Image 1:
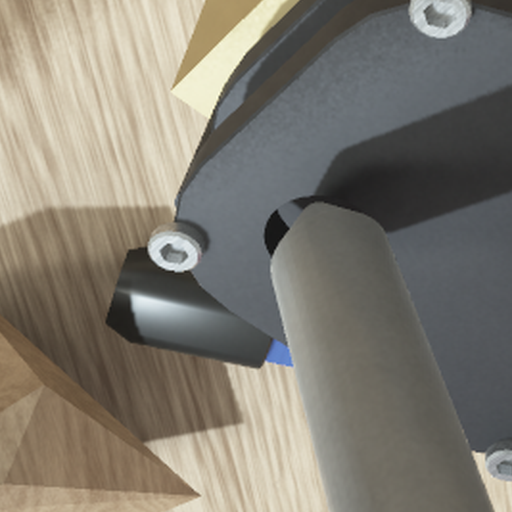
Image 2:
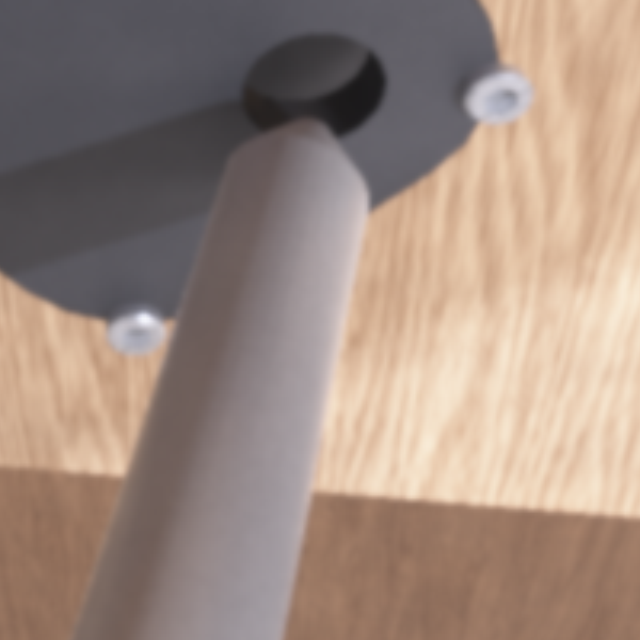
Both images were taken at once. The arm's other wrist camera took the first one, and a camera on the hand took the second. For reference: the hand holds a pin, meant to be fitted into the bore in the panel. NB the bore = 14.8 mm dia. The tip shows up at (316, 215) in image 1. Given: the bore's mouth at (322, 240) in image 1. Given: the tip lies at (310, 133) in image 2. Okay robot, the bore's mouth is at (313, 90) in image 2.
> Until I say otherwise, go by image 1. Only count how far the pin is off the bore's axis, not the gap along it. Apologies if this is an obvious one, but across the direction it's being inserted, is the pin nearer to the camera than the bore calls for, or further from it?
nearer
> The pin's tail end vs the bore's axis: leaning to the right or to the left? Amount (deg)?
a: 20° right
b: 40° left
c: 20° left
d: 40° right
a
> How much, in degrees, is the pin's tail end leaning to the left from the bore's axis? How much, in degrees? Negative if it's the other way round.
-20
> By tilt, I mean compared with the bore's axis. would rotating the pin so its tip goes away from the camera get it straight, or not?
no
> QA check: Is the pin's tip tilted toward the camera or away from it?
The tip is tilted 8° away from the camera.
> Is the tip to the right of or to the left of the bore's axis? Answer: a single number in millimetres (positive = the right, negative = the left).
-1.4
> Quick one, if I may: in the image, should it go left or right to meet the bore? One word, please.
right
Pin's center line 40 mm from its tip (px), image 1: (400, 478)
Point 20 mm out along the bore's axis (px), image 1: (291, 367)
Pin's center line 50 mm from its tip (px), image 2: (190, 584)
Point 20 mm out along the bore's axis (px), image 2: (359, 239)
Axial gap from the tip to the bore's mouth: 0.9 mm
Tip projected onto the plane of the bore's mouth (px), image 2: (308, 127)
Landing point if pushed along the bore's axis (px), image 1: (318, 210)
